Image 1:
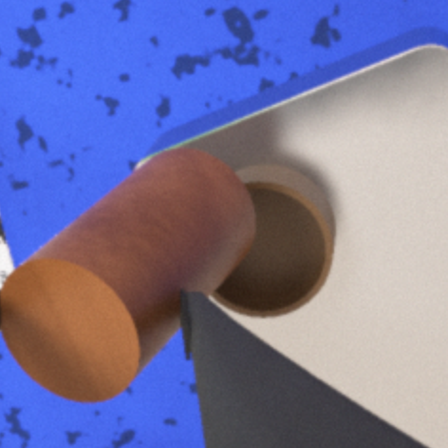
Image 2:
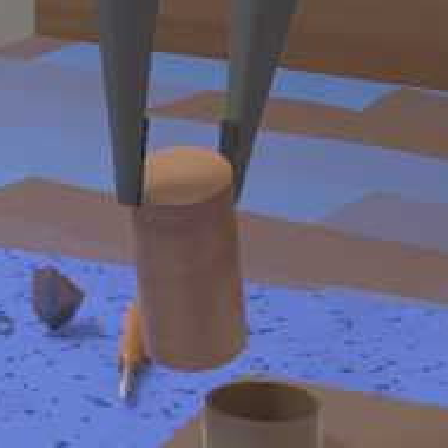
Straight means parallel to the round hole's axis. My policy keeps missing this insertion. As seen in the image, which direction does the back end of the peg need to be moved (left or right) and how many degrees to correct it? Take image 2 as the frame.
Right, 5.4 degrees
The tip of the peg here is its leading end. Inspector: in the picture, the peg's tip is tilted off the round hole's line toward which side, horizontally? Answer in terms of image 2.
Right
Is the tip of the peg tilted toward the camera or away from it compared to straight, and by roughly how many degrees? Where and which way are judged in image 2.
Away from the camera, 16.8°
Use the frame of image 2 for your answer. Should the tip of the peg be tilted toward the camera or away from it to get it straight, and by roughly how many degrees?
Toward the camera, 16.8°
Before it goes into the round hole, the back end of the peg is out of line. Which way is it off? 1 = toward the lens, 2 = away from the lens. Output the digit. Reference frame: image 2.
1
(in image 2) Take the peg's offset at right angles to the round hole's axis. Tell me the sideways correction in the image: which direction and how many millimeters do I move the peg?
Right, 16.9 mm
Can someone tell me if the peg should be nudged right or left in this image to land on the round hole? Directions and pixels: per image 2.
It should be nudged right.
